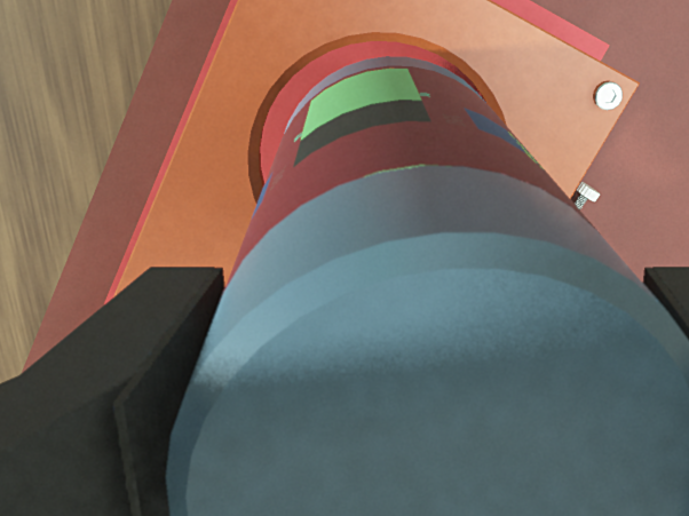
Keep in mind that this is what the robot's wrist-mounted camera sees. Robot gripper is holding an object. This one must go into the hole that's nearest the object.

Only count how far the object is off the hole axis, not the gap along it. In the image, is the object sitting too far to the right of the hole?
Yes
